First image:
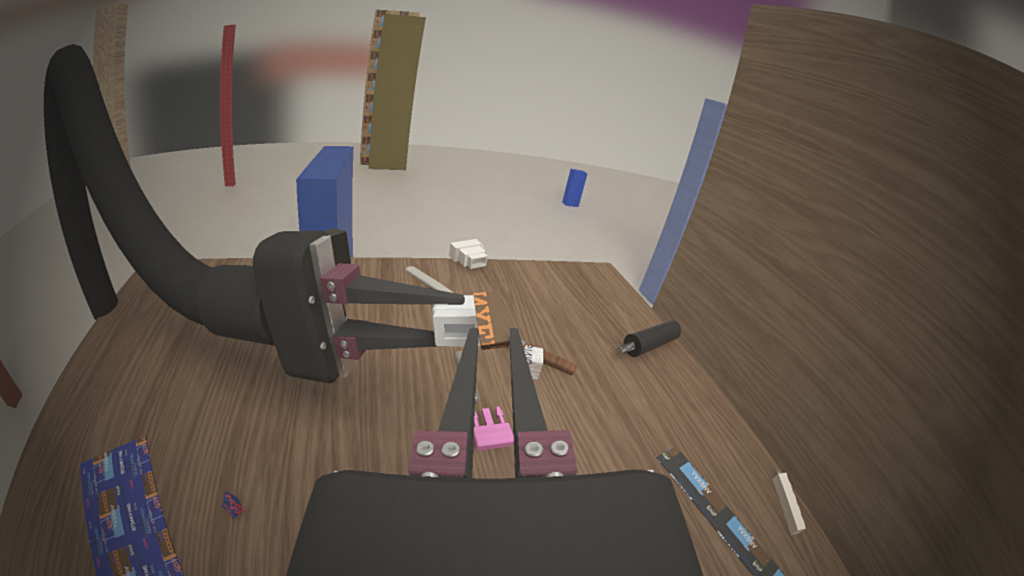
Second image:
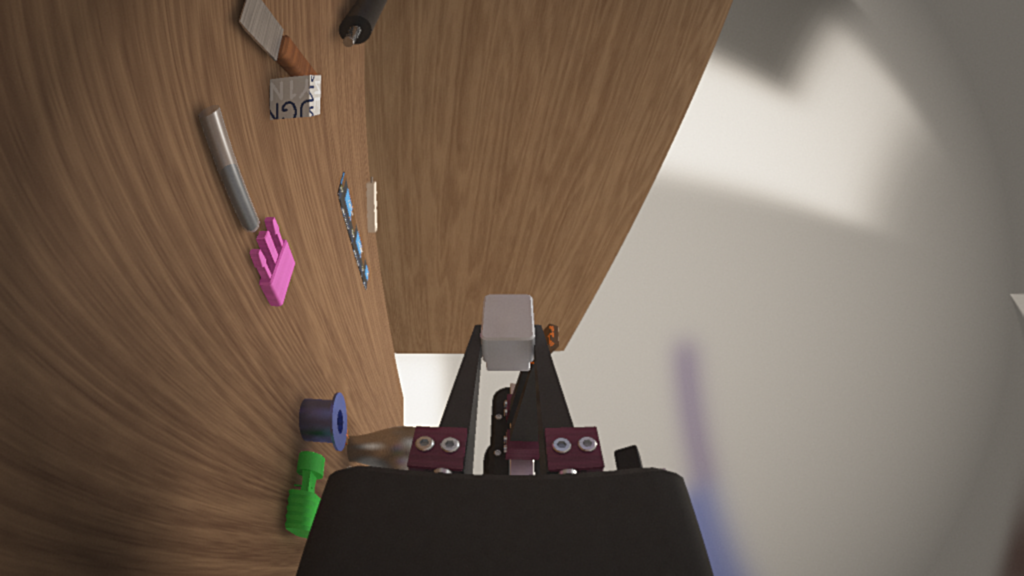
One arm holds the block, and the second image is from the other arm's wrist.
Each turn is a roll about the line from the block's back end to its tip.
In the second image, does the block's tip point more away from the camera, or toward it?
toward

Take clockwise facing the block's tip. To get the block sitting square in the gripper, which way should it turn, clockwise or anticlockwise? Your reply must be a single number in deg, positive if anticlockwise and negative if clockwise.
-2

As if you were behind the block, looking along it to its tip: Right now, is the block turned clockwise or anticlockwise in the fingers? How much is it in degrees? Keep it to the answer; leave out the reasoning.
2 degrees clockwise
